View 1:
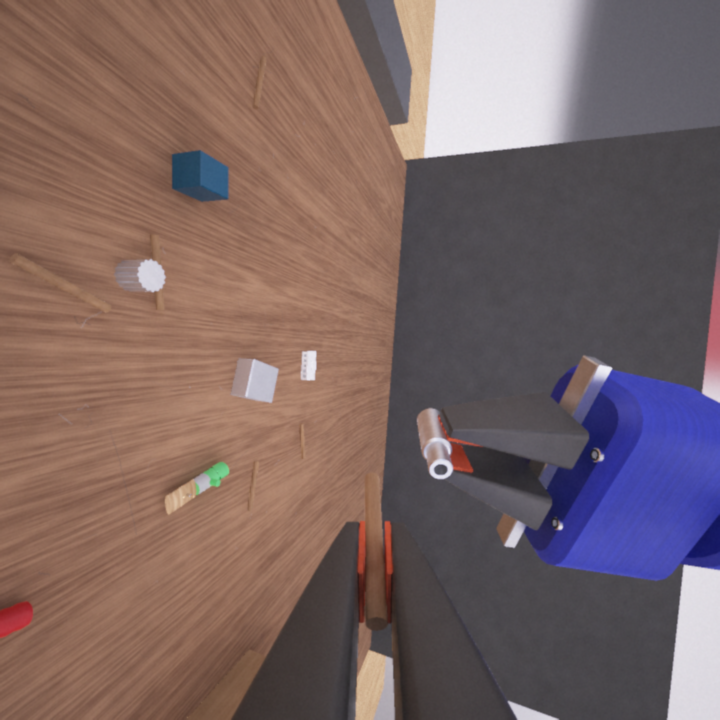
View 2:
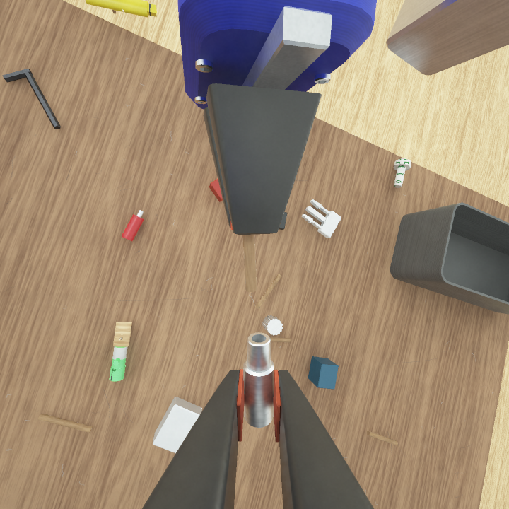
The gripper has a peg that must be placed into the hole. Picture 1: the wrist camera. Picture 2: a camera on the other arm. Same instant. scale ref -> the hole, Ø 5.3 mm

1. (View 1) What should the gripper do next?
Swing the peg's rear end 3° to the left and 3° toward the viewer, pivoting on its tip. Move the peg 24 mm to the right and 5 mm away from the viewer. Then push it straight in.
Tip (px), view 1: (371, 478)
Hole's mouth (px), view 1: (440, 469)
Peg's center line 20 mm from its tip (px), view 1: (373, 527)
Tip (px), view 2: (251, 289)
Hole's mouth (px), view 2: (258, 338)
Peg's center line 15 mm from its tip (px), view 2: (249, 258)
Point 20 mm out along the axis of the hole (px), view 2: (258, 287)
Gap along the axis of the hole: 9 mm
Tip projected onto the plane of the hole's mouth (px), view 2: (251, 307)
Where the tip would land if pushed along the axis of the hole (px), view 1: (372, 461)

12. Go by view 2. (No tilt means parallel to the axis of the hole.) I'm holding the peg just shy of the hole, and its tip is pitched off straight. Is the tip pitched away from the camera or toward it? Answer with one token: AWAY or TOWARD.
AWAY

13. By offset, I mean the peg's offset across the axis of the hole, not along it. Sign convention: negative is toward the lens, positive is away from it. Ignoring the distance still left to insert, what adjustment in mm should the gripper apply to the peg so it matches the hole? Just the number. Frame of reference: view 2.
-25
